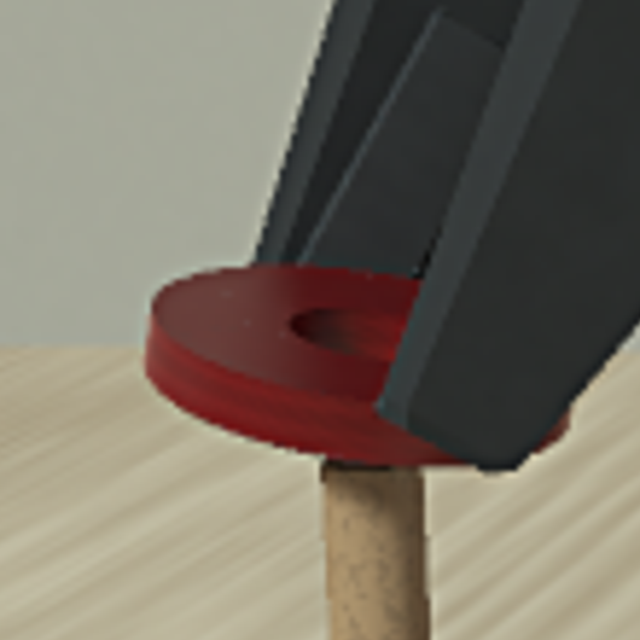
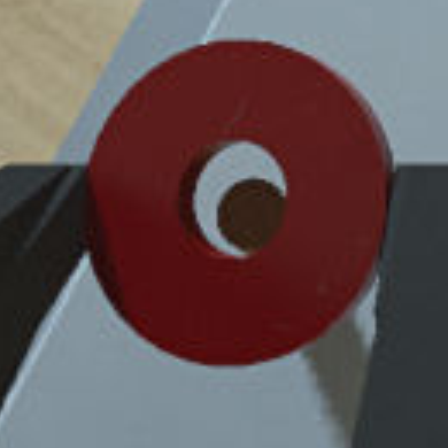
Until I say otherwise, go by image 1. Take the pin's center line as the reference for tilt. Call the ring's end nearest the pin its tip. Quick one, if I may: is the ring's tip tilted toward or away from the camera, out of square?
Away
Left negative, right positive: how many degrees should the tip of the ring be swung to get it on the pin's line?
11°
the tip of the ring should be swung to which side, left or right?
right
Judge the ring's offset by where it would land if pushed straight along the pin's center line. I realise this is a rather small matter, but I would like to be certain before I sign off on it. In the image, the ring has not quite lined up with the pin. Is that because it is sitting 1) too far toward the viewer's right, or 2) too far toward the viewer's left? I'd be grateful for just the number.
2
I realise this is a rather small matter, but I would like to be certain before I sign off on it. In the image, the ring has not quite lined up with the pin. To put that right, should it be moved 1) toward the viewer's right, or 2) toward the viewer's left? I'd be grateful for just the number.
1
